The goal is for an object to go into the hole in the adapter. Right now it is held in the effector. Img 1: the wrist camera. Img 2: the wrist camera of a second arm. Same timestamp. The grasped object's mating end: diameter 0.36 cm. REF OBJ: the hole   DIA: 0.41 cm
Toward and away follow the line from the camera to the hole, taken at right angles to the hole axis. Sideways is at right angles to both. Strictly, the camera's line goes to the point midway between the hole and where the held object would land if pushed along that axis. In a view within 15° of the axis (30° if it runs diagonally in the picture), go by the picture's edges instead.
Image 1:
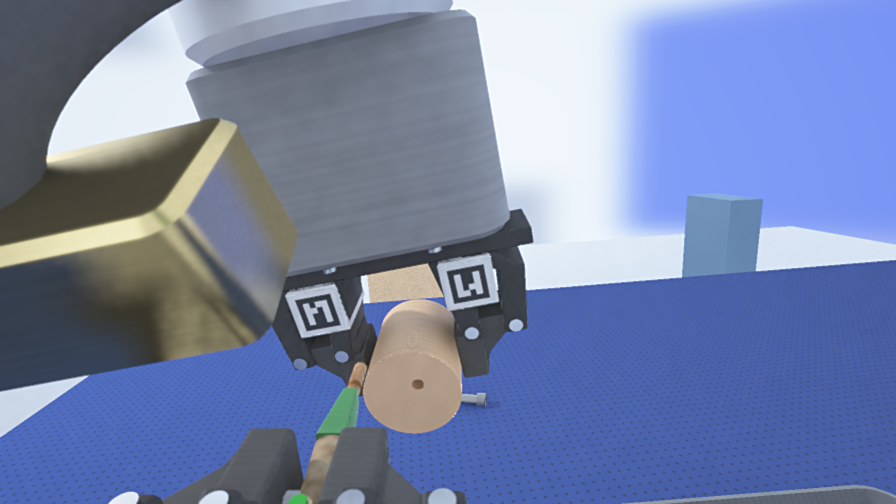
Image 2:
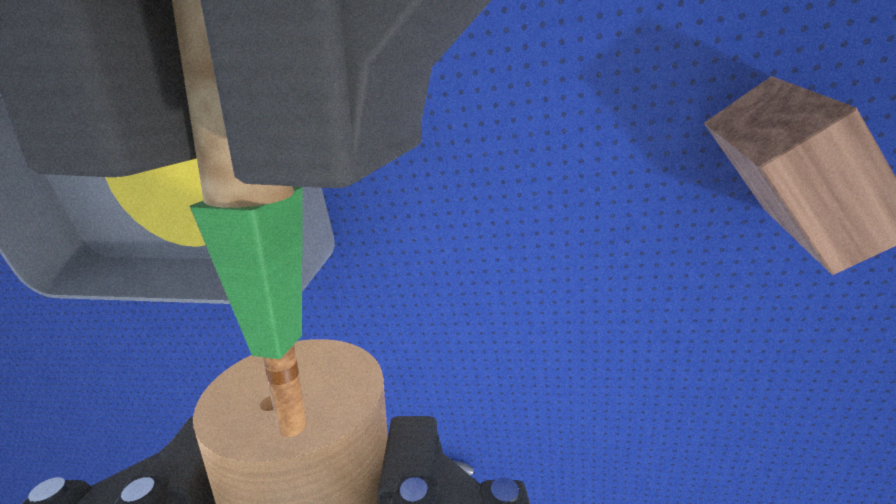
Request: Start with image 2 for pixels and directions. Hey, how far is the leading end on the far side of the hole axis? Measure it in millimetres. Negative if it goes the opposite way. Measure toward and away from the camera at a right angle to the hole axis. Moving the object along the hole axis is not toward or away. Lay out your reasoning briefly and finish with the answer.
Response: Image 2: leading end at [292, 426], hole at [272, 402]
Image 1: leading end at [360, 367], hole at [417, 384]
Let g be the gap along the axis, d the offset away from image 2's camera, and s the offset to the right in image 2
s ≈ 2.1 mm
In image 2 it looks -3.6 mm out along the axis: 0.79 g + 0.61 d - 0.01 s = -3.6
In image 1 it looks -16.9 mm across the axis (right is positive): 0.72 d - 0.69 s = -16.9
Solving: g = 12.0 mm, d = -21.5 mm
Final answer: -21.5
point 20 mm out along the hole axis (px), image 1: [412, 429]
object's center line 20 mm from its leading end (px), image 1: [344, 416]
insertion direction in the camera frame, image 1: [0.00, -0.35, 0.93]
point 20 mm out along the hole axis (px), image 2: [252, 302]
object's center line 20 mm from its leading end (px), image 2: [266, 286]
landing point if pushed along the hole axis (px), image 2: [304, 494]
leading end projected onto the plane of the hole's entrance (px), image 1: [368, 344]
